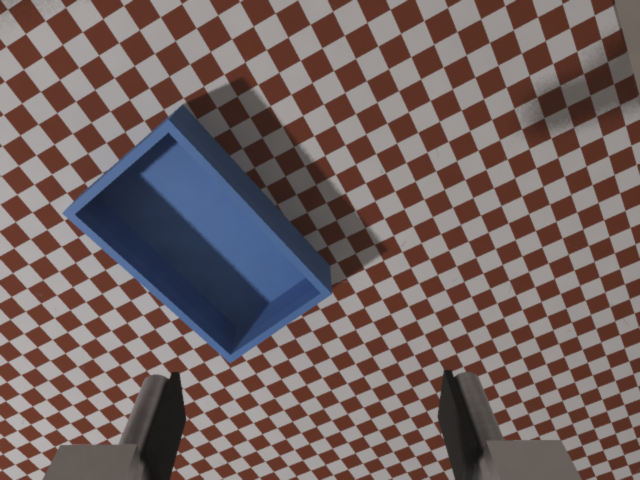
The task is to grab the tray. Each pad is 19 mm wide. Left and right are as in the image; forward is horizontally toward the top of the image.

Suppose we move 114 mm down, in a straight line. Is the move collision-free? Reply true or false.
true
